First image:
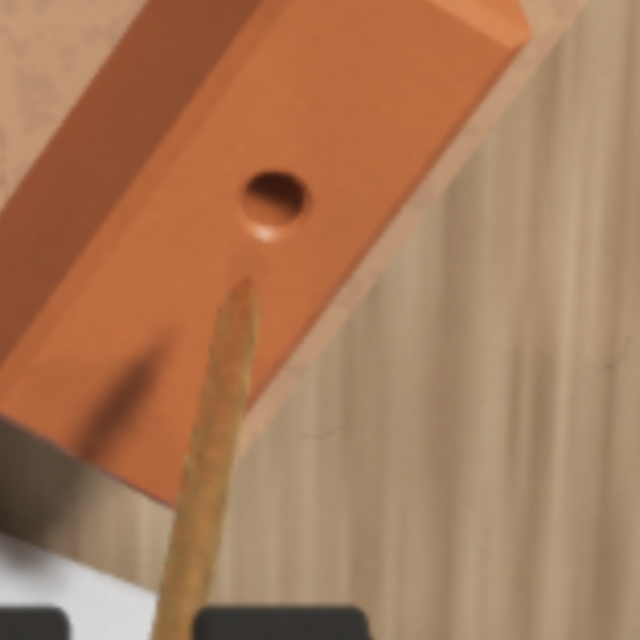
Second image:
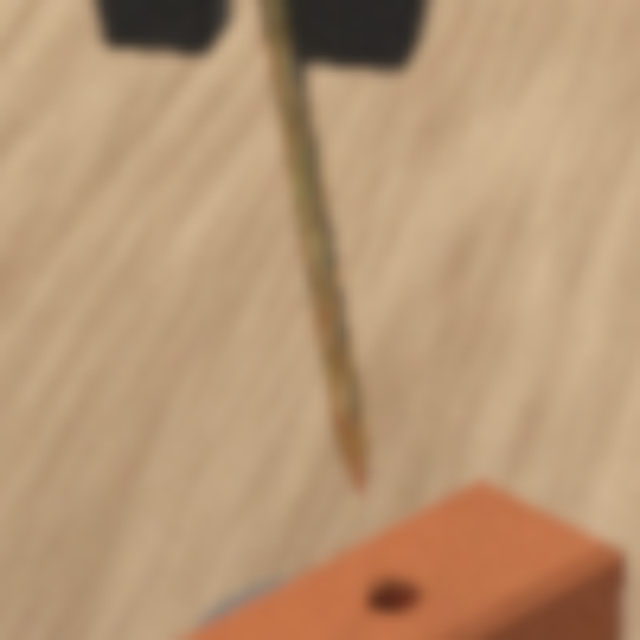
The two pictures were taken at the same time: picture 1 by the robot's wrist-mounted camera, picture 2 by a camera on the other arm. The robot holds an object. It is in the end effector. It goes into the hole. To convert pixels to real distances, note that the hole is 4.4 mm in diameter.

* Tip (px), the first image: (246, 276)
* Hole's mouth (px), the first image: (273, 204)
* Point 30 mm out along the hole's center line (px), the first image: (306, 483)
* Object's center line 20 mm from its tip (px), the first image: (210, 464)
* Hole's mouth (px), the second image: (390, 595)
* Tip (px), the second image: (362, 494)
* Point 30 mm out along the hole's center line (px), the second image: (389, 263)
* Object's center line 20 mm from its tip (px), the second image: (322, 266)
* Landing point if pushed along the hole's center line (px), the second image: (362, 591)
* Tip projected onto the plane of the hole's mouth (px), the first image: (239, 202)

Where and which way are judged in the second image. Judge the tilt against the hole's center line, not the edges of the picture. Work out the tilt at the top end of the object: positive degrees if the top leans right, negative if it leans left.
-8°

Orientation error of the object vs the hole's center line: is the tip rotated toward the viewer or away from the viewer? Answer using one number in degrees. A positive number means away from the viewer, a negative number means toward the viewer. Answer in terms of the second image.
-3

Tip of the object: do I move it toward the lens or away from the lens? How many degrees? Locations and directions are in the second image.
Away from the lens, 3°

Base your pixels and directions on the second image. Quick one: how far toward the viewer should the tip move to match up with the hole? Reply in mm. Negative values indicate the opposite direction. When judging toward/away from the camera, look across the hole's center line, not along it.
1

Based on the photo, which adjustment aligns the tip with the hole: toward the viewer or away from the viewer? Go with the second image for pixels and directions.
Toward

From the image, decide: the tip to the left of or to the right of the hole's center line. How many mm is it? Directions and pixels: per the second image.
2 mm left

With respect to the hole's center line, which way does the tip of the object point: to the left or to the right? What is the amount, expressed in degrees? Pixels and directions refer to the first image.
9 degrees right

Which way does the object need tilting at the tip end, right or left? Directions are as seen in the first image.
Left
